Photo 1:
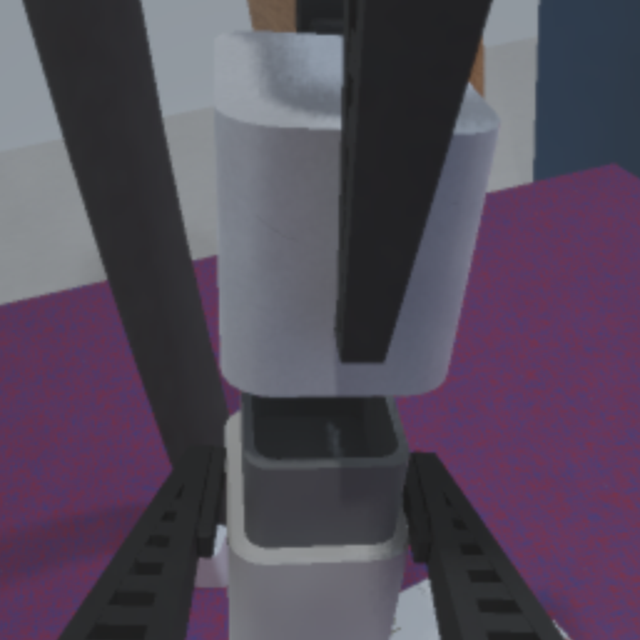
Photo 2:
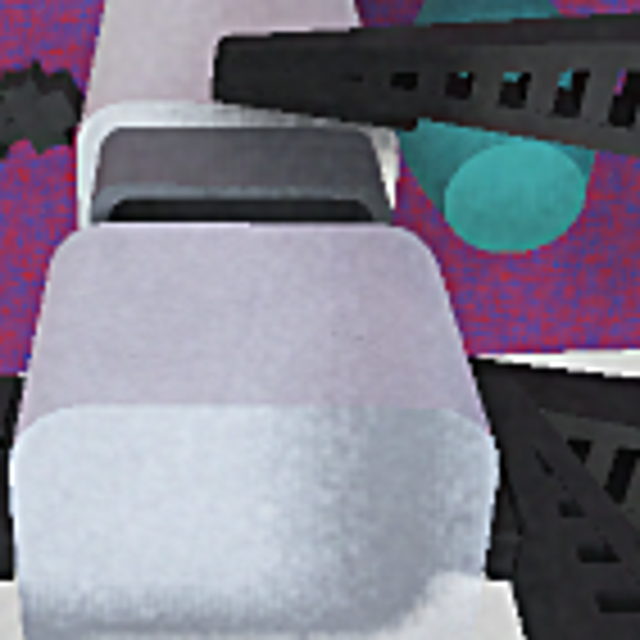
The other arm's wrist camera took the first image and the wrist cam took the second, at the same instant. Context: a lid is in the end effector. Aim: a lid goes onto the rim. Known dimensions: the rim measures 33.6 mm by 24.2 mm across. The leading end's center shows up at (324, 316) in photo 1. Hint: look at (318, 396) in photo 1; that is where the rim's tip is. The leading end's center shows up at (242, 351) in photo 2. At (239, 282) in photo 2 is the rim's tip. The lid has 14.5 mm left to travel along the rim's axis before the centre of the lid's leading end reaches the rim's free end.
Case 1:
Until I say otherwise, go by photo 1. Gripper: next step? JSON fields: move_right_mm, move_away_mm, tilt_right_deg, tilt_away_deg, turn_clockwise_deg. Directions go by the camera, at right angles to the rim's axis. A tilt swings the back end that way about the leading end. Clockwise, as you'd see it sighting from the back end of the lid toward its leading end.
{"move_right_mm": 0.2, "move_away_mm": 0.0, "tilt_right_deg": 0, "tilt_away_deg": 0, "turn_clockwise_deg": 0}

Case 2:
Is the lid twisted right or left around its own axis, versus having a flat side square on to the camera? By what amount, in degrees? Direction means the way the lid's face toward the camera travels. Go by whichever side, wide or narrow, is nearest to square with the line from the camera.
9 degrees right
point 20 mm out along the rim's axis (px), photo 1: (328, 281)
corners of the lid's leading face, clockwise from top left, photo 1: (219, 252), (399, 255), (456, 396), (220, 399)
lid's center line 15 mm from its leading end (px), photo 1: (332, 216)
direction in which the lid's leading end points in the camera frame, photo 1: [-0.07, 0.76, 0.65]
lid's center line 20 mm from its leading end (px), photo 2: (248, 466)
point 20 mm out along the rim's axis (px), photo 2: (244, 379)
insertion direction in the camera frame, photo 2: [-0.02, -0.51, 0.86]
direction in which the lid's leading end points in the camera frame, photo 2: [-0.02, -0.51, 0.86]
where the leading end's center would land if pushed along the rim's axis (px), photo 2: (239, 283)
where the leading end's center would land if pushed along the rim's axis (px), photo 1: (317, 396)
